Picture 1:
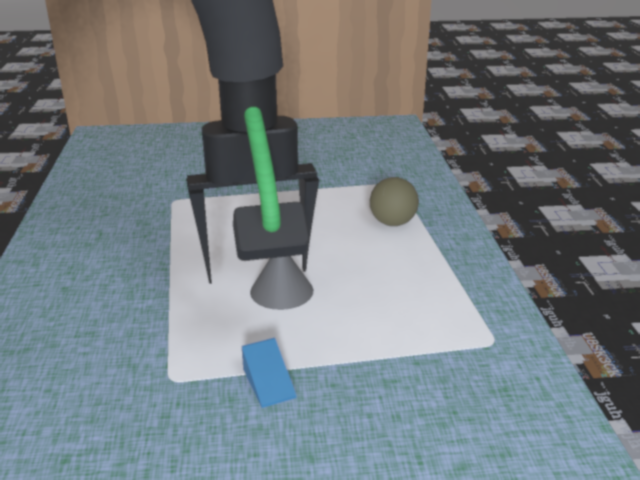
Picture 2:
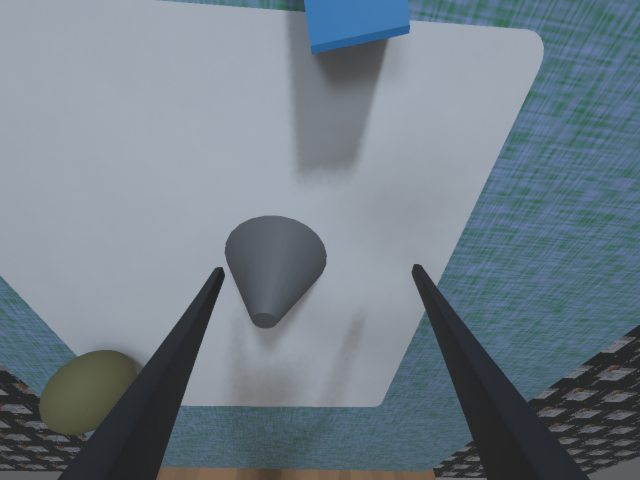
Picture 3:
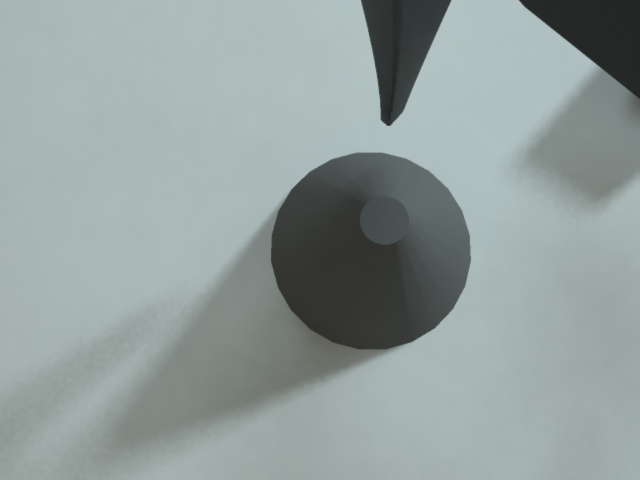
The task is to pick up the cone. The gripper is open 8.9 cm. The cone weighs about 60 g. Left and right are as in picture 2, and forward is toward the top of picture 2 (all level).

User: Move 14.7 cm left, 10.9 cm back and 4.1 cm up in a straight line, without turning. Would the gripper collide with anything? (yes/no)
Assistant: no
